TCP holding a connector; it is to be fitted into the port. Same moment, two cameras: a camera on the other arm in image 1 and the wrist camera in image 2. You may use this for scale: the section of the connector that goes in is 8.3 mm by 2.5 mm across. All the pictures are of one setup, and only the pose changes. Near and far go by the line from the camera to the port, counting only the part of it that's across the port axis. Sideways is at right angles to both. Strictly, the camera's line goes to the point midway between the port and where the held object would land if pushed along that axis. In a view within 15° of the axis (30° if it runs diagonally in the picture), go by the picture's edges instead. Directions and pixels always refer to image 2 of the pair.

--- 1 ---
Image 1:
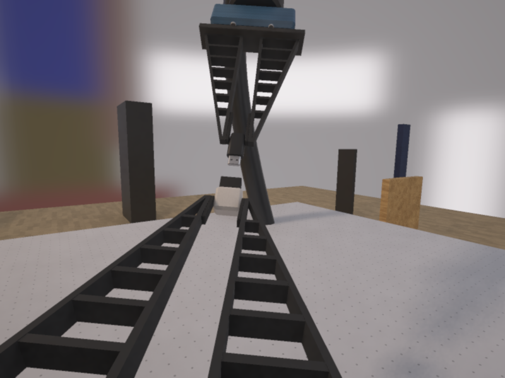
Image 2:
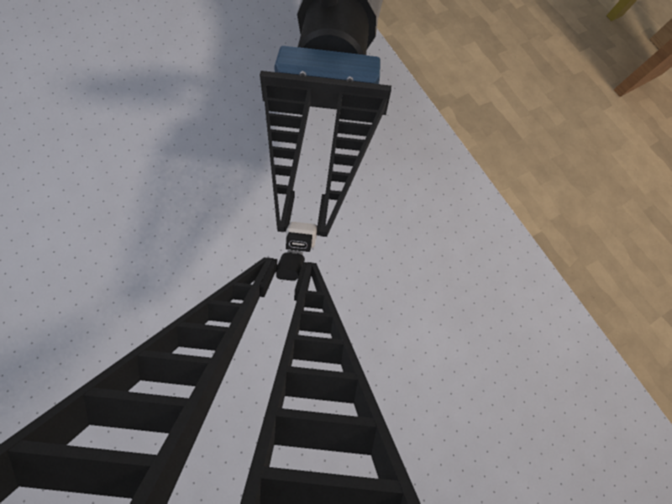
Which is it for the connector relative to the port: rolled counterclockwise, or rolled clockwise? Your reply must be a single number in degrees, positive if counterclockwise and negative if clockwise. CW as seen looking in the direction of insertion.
0
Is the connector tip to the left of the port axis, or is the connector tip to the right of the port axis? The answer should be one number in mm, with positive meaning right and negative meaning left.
0
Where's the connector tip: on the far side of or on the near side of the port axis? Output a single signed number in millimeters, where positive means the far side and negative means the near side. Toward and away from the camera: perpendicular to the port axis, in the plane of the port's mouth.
0
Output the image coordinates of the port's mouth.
(298, 244)
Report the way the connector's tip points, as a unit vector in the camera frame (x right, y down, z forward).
[0.03, -0.37, 0.93]
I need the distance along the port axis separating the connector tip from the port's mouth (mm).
12 mm

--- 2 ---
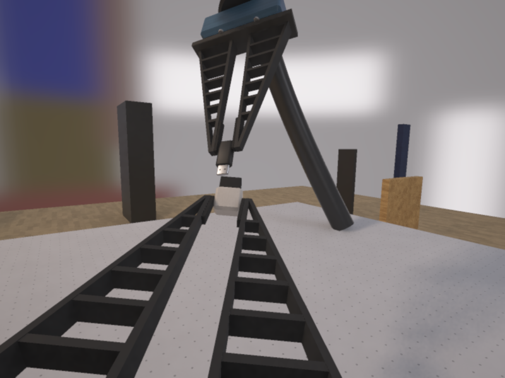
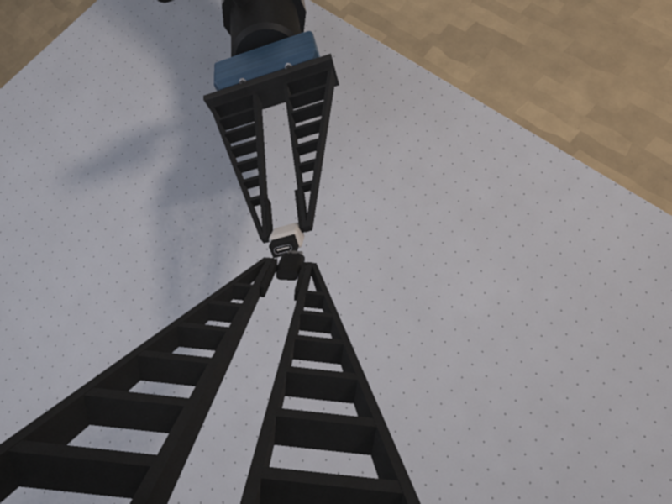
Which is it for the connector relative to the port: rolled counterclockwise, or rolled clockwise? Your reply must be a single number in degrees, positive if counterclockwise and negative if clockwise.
-18
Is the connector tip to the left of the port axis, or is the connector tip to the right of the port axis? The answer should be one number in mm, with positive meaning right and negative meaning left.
7
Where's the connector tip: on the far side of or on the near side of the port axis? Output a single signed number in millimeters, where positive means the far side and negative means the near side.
-2
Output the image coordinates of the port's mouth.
(282, 249)
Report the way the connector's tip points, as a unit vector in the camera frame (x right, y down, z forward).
[0.04, -0.36, 0.93]
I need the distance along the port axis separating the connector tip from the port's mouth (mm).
5 mm

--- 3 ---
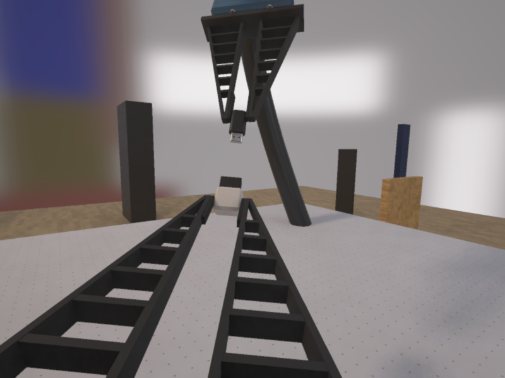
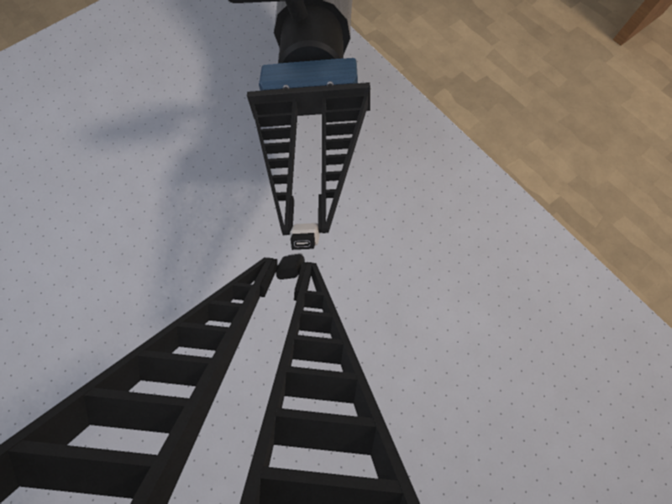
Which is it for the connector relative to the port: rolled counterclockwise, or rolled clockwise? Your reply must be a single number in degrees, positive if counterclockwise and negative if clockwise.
4
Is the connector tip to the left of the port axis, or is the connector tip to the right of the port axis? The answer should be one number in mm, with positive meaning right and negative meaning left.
-1
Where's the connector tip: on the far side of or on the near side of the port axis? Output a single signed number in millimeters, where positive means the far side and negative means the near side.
-4
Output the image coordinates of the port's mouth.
(302, 243)
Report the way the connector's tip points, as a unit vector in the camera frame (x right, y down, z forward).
[0.03, -0.28, 0.96]
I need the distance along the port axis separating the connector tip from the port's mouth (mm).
28 mm

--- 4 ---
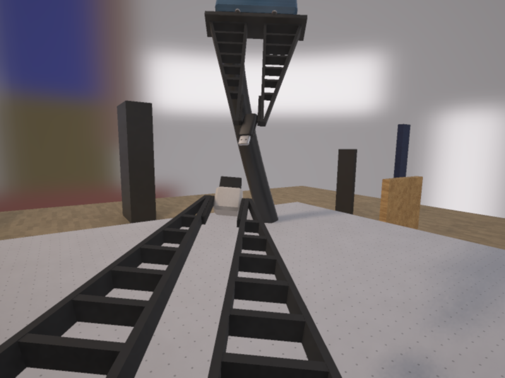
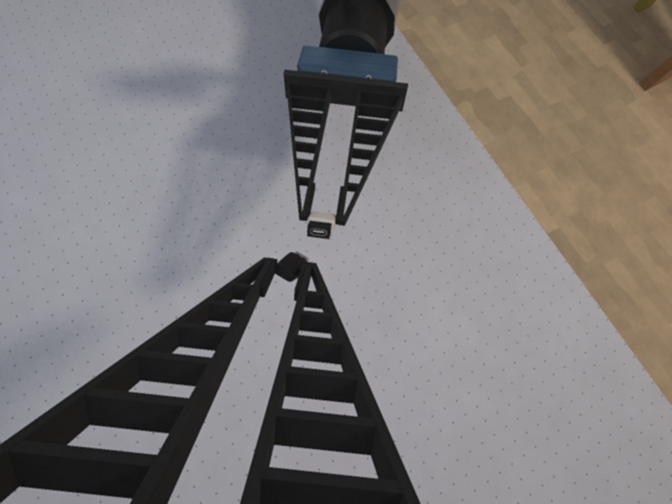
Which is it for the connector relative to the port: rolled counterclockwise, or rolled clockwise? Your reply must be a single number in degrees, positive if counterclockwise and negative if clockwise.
-22
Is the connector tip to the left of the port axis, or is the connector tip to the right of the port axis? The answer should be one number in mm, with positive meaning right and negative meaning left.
-4
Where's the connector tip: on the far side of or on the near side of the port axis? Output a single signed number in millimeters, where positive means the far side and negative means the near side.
3
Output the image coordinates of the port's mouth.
(318, 232)
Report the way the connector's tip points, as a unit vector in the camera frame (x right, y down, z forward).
[0.20, -0.27, 0.94]
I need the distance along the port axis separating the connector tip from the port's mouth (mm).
32 mm

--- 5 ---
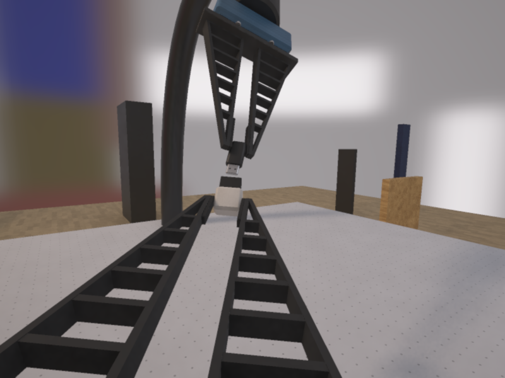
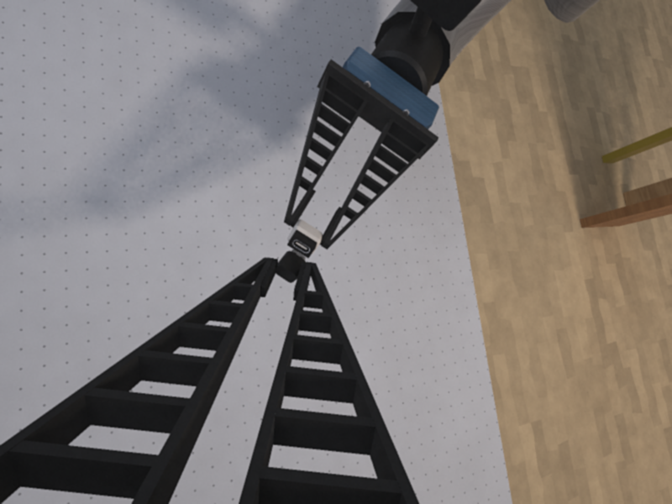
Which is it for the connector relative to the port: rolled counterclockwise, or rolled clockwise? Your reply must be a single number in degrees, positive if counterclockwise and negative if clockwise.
-1
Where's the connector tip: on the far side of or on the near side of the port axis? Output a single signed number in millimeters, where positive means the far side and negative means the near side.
2
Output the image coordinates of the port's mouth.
(301, 246)
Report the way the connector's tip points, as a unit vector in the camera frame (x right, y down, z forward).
[0.12, -0.31, 0.94]
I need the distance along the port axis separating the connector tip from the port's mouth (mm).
6 mm
